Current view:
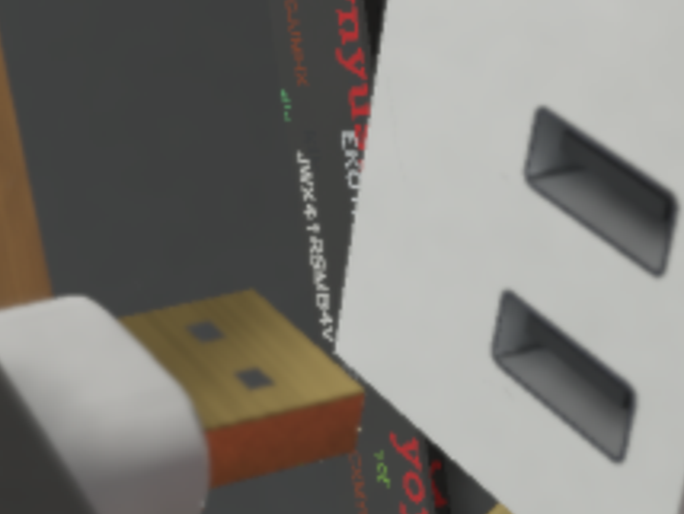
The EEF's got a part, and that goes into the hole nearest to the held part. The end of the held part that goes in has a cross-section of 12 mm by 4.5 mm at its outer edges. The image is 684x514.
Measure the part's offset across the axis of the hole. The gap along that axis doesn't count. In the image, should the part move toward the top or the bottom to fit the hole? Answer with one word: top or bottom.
bottom
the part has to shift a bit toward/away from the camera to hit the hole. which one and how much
away, 1.4 mm
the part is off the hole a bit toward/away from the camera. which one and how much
toward, 1.4 mm
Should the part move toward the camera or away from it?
away
